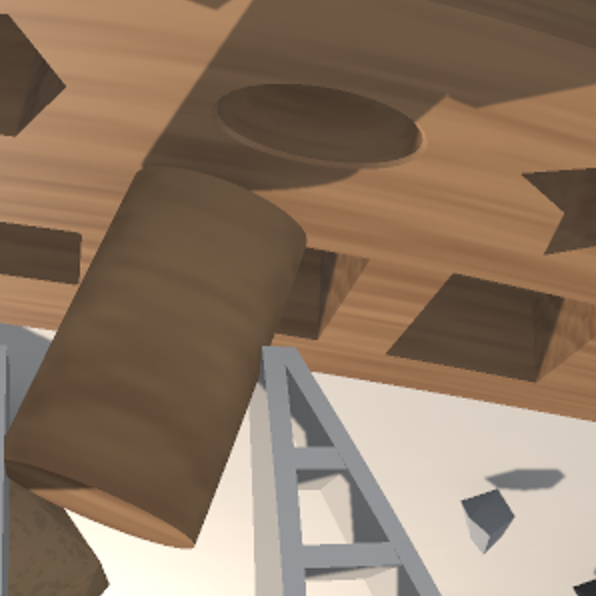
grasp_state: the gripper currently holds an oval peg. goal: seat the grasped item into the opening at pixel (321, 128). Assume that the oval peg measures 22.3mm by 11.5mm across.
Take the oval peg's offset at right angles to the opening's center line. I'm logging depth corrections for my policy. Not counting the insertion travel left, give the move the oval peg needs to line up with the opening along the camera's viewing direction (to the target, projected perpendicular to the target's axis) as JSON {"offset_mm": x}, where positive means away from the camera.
{"offset_mm": -12.1}

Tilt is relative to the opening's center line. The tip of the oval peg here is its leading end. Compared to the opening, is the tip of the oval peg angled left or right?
Right.

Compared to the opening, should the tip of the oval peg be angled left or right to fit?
Left.

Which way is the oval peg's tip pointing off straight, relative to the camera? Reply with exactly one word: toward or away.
away

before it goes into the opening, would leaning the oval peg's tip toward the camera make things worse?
no

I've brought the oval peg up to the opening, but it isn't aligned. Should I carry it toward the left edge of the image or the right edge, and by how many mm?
The right edge, 11.2 mm

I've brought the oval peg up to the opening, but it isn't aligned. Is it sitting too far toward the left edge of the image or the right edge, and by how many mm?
The left edge, 11.2 mm

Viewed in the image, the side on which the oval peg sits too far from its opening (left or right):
Left
